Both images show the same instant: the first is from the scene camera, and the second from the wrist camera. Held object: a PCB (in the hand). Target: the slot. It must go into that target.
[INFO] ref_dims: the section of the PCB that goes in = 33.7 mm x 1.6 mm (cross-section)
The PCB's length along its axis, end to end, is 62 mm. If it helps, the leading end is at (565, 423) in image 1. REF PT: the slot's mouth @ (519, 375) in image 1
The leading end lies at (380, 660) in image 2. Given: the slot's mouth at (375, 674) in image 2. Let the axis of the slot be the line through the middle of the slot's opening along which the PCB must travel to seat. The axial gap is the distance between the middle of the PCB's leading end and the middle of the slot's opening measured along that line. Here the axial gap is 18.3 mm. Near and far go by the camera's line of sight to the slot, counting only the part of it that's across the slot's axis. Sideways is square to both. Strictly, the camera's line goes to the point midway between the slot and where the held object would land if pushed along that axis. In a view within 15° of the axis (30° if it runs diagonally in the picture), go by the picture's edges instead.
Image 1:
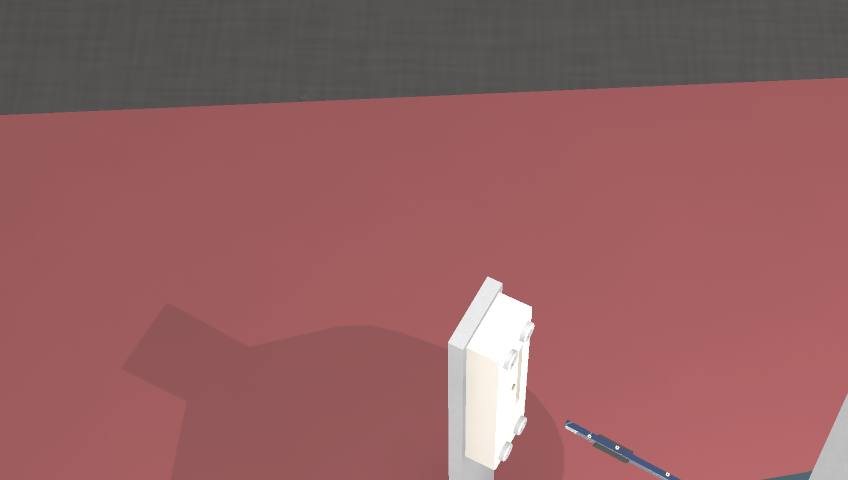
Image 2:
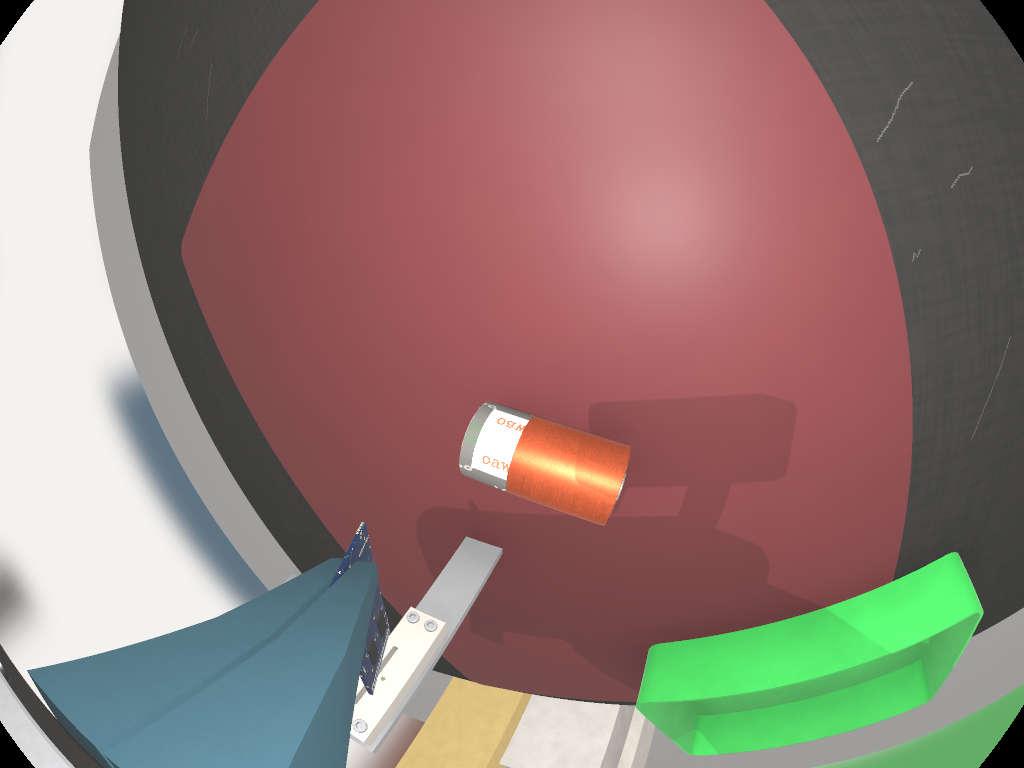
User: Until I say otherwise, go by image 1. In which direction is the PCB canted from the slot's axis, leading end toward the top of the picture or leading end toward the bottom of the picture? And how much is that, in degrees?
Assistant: up, 3 degrees

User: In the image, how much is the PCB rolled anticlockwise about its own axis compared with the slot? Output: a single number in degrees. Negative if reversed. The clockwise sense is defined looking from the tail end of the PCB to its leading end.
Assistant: +23

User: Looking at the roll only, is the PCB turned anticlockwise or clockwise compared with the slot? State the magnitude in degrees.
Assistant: anticlockwise, 23 degrees

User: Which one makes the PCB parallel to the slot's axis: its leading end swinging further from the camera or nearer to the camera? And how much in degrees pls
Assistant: further, 8 degrees

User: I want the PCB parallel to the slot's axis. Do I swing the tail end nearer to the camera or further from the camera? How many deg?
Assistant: nearer, 8 degrees
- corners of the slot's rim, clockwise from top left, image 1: (522, 344), (519, 398), (515, 405), (518, 351)
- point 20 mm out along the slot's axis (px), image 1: (580, 404)
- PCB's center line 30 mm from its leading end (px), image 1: (658, 472)
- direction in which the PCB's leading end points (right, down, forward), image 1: [-0.88, -0.46, 0.12]
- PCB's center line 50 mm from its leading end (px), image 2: (354, 581)
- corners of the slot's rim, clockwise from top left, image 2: (393, 645), (398, 648), (356, 704), (351, 701)
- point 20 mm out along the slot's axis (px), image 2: (362, 657)
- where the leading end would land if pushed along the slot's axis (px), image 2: (390, 676)
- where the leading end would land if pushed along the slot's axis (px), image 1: (509, 397)
